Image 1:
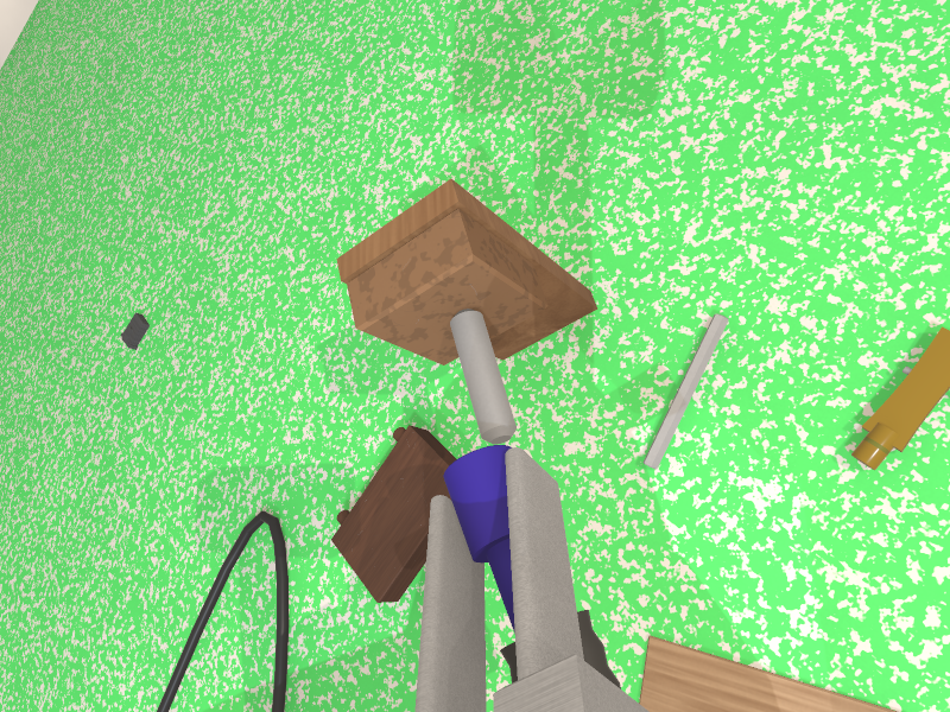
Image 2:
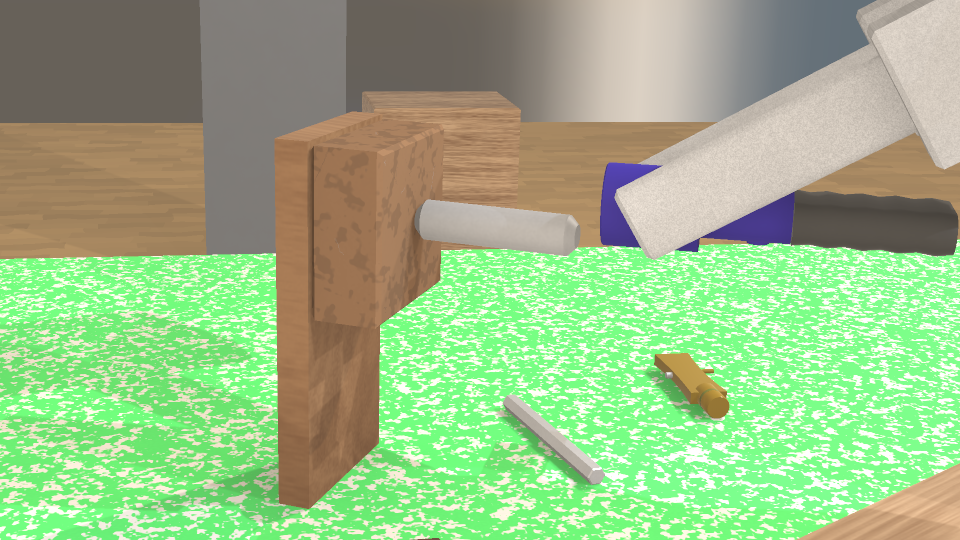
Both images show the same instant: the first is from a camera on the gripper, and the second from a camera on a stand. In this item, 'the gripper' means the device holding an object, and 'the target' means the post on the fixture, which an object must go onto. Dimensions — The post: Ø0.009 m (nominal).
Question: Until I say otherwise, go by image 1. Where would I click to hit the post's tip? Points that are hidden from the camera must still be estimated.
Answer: [501, 439]
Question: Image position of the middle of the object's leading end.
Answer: [479, 463]
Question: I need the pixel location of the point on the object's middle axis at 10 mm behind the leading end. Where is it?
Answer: [494, 503]
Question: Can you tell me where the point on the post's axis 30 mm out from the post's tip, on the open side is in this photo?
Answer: [536, 562]
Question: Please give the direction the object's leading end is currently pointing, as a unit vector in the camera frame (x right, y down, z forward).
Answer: [-0.34, -0.80, 0.50]
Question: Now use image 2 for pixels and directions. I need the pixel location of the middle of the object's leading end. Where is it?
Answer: [605, 203]
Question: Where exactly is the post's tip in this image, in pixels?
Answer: [577, 236]
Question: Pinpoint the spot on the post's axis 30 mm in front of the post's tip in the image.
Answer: [716, 252]
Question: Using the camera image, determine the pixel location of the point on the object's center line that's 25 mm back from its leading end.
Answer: [725, 212]
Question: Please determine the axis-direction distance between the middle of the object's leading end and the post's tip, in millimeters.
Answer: 6.3
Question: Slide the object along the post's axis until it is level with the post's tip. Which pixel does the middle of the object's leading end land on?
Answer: [576, 200]
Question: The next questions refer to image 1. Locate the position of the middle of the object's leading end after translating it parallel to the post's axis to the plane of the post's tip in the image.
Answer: [472, 438]
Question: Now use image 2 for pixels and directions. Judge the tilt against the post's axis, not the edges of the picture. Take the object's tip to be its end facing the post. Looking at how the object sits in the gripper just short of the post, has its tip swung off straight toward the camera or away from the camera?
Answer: Its tip has swung 7° toward the camera.
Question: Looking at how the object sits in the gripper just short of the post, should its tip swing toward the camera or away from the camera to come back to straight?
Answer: Its tip should swing 7° away from the camera.
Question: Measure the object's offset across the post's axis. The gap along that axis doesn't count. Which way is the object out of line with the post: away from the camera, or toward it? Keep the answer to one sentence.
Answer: It is out of line toward the camera.
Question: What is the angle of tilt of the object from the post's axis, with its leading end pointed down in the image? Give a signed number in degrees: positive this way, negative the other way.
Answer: +2
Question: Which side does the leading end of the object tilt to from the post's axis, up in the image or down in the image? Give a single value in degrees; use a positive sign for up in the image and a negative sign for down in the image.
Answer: -2
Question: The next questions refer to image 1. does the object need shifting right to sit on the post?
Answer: yes
